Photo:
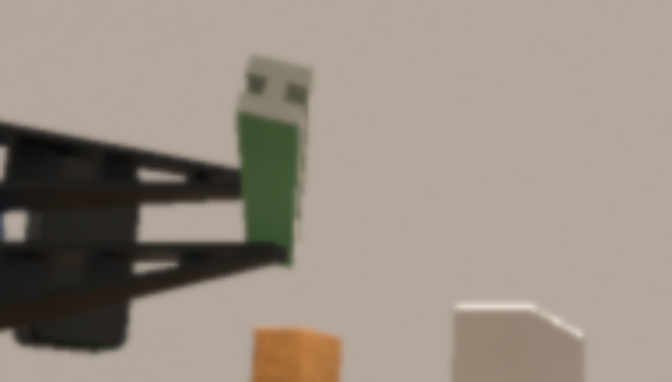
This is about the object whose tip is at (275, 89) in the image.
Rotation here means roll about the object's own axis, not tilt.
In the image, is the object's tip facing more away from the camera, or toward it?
toward
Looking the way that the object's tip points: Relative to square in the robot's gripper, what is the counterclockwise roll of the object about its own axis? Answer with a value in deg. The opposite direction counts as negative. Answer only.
9
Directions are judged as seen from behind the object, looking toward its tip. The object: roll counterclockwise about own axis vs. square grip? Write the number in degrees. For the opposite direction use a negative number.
9
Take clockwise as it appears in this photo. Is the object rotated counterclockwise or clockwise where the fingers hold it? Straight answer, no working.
clockwise
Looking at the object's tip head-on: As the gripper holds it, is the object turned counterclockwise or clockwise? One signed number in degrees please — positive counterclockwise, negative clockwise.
-9
